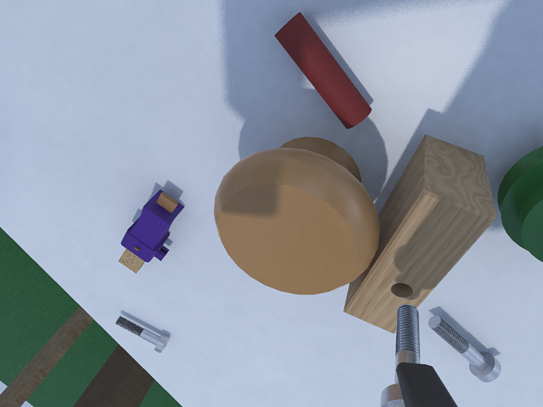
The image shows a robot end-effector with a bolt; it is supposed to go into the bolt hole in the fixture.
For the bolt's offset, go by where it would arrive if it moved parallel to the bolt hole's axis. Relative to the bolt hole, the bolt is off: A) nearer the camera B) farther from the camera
B
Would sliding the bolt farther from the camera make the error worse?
Yes
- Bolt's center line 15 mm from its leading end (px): [407, 339]
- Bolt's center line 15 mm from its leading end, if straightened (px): [405, 344]
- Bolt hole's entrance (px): [401, 290]
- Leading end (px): [407, 311]
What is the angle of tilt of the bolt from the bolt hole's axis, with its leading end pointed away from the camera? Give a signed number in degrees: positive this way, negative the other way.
10
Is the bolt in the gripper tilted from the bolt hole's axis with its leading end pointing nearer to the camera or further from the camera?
Further
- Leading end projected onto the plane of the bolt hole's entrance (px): [408, 296]
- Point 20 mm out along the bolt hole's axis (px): [398, 332]
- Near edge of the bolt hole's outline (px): [402, 283]
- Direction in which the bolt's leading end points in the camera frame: [0.31, -0.42, 0.85]
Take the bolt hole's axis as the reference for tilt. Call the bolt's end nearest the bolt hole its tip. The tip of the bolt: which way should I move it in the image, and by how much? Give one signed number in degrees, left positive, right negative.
-2°
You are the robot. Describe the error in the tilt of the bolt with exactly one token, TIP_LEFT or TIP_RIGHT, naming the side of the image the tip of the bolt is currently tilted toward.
TIP_LEFT
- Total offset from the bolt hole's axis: 4.1 mm
